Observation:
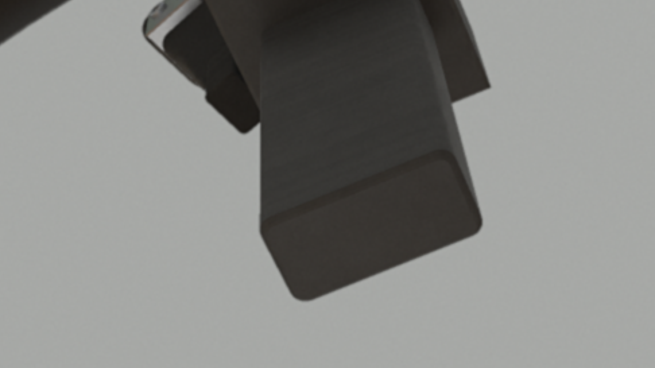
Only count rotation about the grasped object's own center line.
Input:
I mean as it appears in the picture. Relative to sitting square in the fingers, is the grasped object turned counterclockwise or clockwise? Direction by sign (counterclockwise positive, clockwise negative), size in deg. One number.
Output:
-19
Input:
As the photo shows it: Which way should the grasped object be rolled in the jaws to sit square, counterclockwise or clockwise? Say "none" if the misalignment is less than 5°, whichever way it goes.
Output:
Counterclockwise
